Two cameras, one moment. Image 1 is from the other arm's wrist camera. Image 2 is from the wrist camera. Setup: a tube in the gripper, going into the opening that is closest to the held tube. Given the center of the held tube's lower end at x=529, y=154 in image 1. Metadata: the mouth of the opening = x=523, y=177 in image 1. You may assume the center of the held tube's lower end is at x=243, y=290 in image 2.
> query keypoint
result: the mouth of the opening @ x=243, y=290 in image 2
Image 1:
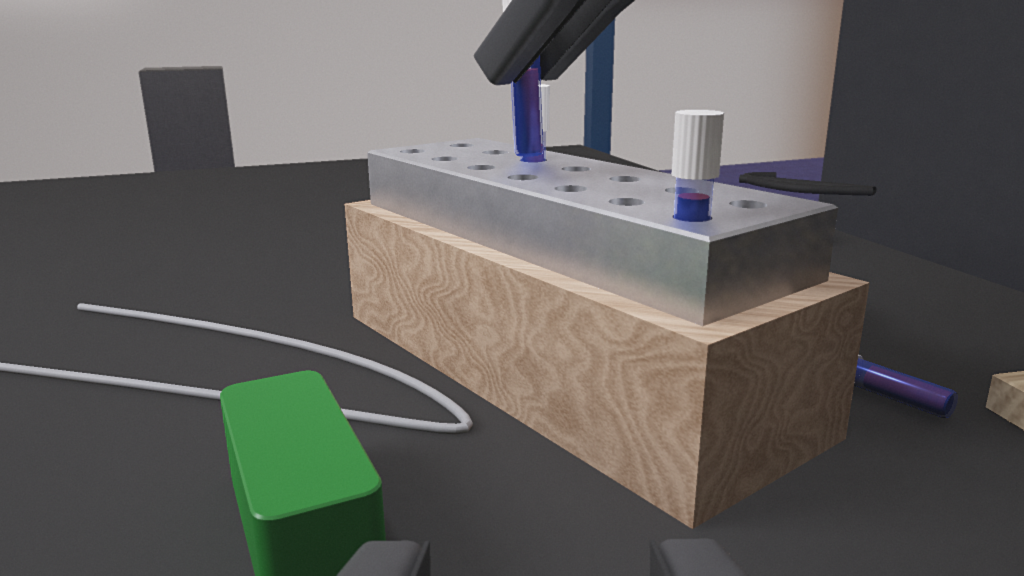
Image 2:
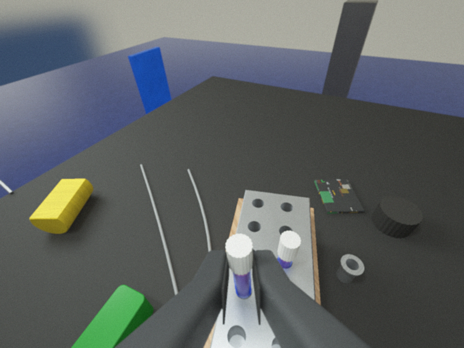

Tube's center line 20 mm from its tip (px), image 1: x=525, y=82
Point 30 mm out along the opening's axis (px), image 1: x=522, y=70
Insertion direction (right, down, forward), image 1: [0.01, 0.95, 0.32]
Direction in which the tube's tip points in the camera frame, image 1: [0.06, 0.94, 0.34]
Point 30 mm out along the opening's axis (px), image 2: x=244, y=264
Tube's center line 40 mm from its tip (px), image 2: x=239, y=247
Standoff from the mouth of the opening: 7.0 mm
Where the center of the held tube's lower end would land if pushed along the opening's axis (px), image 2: x=243, y=295
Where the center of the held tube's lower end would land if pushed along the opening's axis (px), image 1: x=529, y=178
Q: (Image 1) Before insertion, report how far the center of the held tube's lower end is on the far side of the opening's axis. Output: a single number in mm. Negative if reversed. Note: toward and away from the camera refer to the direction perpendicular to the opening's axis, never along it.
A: -1.9
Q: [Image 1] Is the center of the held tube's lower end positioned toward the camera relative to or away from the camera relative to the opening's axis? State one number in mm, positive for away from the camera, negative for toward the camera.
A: -1.9
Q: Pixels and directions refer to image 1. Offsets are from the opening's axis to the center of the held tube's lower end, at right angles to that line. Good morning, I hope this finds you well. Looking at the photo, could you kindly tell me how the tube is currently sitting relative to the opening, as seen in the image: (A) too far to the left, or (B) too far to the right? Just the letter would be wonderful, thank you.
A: B
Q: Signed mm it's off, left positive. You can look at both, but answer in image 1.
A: -1.8 mm
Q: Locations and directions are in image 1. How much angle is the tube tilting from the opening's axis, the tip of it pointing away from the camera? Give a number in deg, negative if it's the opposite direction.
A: 1
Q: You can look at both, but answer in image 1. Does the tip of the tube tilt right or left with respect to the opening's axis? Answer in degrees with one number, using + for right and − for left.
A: 3
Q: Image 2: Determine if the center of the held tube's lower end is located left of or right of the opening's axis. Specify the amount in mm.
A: Left, 0.2 mm
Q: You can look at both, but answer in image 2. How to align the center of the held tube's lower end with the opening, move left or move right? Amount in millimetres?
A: Right, 0.2 mm
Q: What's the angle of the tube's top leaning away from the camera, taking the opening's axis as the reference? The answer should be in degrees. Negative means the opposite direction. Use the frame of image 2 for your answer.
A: 1
